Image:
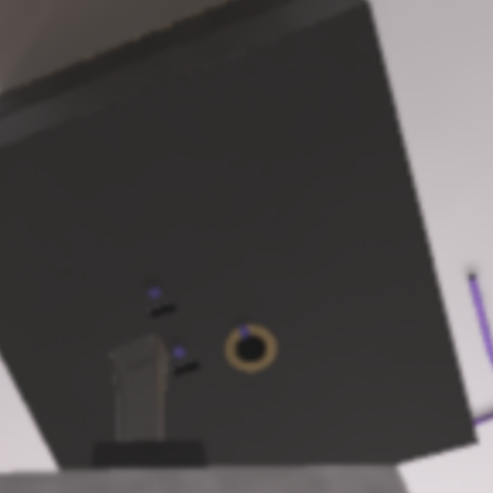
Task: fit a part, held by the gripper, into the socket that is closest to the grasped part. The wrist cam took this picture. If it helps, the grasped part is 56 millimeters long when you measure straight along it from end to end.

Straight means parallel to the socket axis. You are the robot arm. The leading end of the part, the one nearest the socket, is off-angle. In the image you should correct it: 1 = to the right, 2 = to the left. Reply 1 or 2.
1
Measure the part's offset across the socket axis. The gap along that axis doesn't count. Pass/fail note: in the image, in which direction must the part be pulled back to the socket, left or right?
Right
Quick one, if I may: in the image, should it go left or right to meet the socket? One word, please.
right
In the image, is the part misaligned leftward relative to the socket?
Yes
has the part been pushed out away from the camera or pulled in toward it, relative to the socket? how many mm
pushed out away from the camera, 2 mm
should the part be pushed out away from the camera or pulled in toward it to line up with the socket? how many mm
pulled in toward the camera, 2 mm
